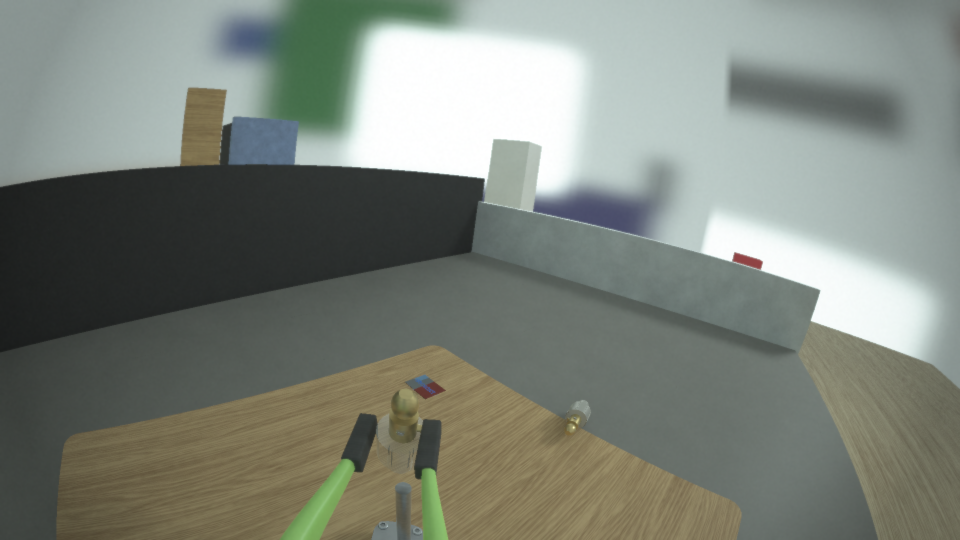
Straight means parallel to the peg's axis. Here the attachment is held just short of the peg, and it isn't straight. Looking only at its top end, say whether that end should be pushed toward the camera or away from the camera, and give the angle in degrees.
Away from the camera, 13°
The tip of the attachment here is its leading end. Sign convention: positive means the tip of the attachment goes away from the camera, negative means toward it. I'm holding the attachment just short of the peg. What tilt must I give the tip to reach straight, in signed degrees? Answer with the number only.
-13
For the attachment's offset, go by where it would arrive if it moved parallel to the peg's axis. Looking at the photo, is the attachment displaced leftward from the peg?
Yes
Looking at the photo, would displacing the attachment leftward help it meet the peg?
No
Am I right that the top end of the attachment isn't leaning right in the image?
No
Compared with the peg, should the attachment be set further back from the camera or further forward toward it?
Further forward
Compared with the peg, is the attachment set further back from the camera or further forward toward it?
Further back
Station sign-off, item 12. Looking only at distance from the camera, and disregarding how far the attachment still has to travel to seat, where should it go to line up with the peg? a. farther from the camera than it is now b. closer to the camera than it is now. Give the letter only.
b
